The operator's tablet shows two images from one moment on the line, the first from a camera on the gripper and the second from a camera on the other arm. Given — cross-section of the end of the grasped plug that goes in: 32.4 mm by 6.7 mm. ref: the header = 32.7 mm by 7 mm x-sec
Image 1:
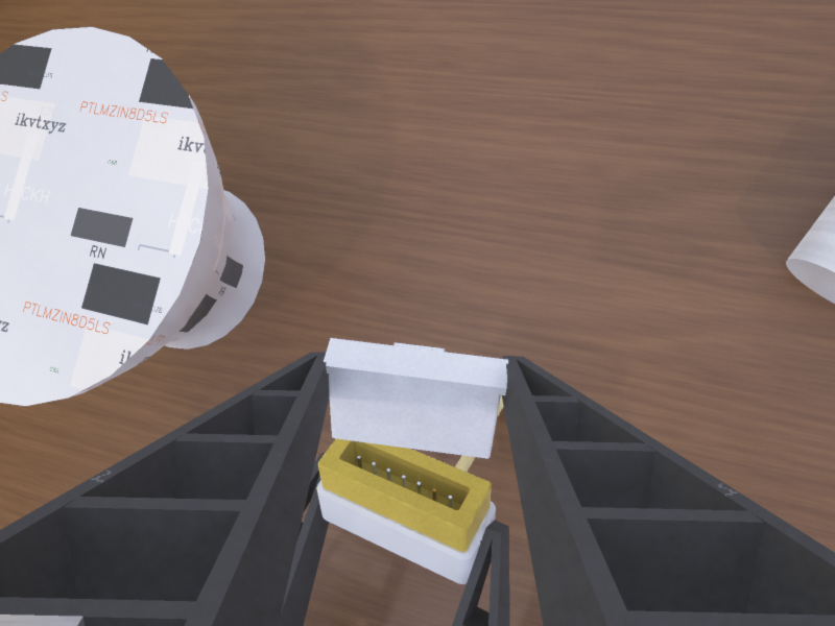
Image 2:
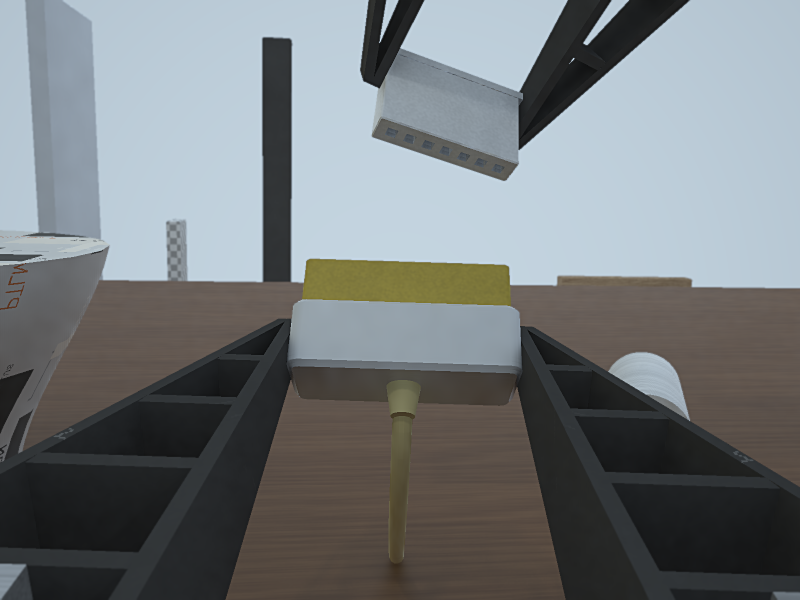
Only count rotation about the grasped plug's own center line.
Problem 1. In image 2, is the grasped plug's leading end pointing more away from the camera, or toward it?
Toward

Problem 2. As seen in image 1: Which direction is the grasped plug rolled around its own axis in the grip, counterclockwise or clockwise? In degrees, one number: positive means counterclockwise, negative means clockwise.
-7
